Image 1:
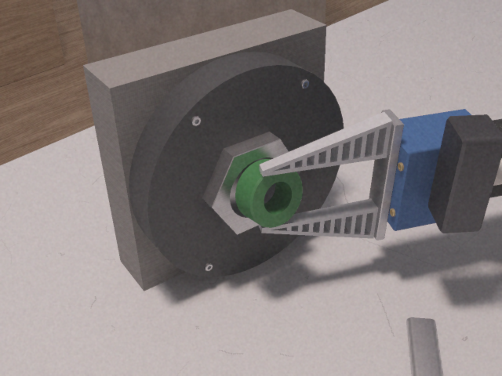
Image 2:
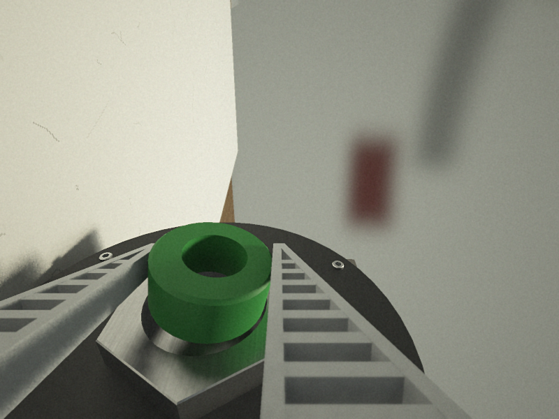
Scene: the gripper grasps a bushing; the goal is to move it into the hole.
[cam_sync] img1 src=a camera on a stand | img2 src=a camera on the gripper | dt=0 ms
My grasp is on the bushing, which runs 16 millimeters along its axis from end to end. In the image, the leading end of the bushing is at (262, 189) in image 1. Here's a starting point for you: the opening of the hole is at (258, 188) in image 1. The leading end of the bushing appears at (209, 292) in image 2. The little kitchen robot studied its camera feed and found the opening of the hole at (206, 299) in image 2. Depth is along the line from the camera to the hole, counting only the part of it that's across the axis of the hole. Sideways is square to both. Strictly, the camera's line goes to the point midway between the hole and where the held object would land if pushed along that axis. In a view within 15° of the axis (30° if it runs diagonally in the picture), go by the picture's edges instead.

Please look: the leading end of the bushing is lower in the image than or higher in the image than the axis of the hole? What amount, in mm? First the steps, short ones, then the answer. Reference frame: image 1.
Leading end at (262, 189), hole at (258, 188)
Gap along the axis ≈ 3.5 mm
Pushed straight in, it lands at (258, 186)
Its miss has a component of 1.4 px toward the top of the picture
Scale that way ≈ 1.67 px/mm
Offset = 1.4 / 1.67 = 0.8 mm
Final answer: 0.8 mm higher
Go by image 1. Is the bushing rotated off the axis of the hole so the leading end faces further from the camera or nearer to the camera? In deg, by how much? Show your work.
Leading end at (262, 189)
10 mm back along its center line: (271, 194)
If it were straight, that would be at (271, 197)
The difference has a component of 1.6 px nearer to the camera
At about 1.13 px/mm, that's 1.6 / 1.13 = 1.4 mm
Its rear end leans asin(1.4 / 10) = 8° that way, so its leading end points further from the camera
Final answer: 8° further
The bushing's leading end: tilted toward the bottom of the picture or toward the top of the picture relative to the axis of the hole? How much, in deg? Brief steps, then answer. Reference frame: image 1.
Leading end at (262, 189)
10 mm back along its center line: (271, 194)
If it were straight, that would be at (271, 197)
The difference has a component of 2.0 px toward the top of the picture
At about 1.71 px/mm, that's 2.0 / 1.71 = 1.2 mm
Its rear end leans asin(1.2 / 10) = 7° that way, so its leading end points toward the bottom of the picture
Final answer: 7° down
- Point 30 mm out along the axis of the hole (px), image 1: (288, 212)
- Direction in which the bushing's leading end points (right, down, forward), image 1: [-0.55, -0.31, 0.77]
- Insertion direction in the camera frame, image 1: [-0.56, -0.46, 0.68]
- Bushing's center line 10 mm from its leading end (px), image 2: (213, 270)
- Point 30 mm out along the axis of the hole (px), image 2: (198, 225)
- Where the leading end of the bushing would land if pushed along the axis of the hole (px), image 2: (210, 299)
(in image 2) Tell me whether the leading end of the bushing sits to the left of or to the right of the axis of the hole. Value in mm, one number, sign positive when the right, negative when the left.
1.1
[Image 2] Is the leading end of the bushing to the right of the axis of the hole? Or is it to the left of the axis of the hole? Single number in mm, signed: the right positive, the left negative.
1.1
